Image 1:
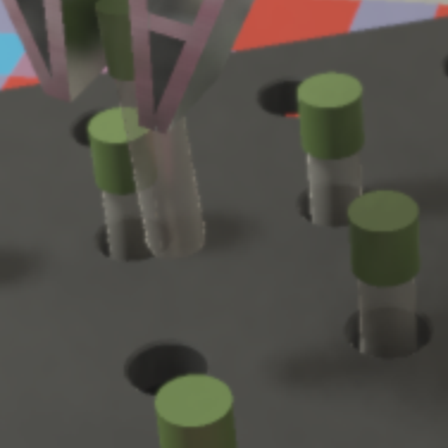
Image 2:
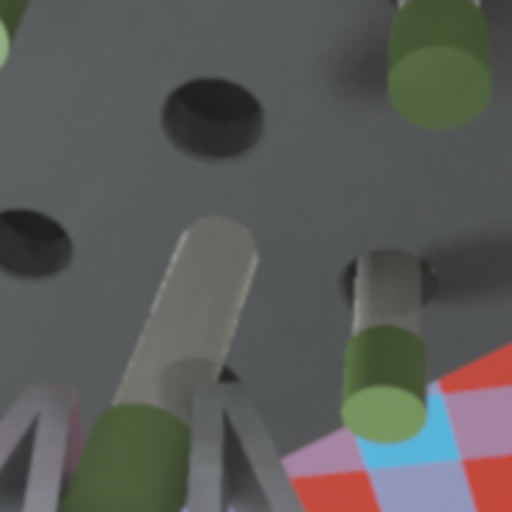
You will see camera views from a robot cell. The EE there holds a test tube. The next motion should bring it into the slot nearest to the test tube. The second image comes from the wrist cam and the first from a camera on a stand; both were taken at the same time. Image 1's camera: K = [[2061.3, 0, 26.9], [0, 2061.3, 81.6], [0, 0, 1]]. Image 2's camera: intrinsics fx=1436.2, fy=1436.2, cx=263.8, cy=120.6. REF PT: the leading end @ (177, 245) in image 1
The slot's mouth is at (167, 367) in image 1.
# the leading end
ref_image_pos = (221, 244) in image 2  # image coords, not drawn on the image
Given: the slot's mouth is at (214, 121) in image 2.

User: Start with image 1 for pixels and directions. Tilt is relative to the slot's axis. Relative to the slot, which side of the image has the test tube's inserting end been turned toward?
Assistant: Right

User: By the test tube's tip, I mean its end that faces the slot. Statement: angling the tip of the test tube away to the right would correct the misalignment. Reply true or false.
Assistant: false

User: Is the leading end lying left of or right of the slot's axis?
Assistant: Right

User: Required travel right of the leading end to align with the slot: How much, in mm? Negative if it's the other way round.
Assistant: -3.5

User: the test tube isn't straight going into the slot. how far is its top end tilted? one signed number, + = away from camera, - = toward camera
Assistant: +6°

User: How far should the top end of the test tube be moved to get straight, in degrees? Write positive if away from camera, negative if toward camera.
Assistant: -6°

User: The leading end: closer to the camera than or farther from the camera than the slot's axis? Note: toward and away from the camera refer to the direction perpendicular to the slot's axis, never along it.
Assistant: Closer
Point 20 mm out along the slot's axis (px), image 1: (154, 259)
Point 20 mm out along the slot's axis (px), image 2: (192, 232)
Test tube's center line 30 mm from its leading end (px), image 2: (143, 452)
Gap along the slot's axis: 22.9 mm
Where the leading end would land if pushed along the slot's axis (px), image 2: (243, 115)
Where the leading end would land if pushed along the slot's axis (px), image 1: (191, 369)

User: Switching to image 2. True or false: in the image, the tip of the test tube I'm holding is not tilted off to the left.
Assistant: True

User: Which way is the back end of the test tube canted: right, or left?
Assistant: It's canted left.

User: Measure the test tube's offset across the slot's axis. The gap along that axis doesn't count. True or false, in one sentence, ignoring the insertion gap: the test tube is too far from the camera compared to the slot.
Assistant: False, it is not too far from the camera.
